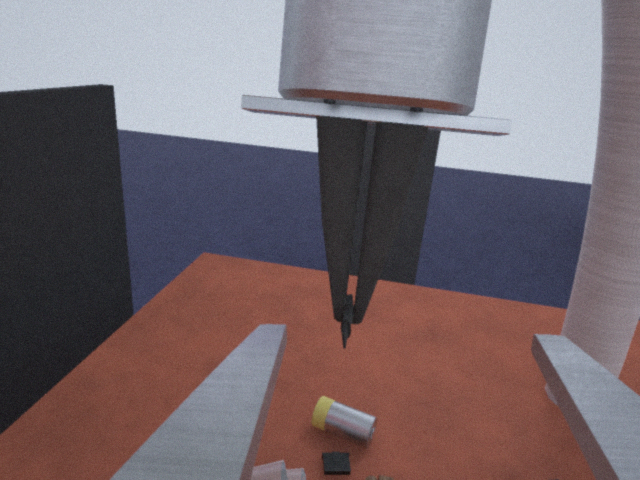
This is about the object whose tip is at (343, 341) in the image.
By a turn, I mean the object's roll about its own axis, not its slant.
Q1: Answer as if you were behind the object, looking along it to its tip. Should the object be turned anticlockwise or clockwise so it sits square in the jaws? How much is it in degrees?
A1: 12 degrees anticlockwise
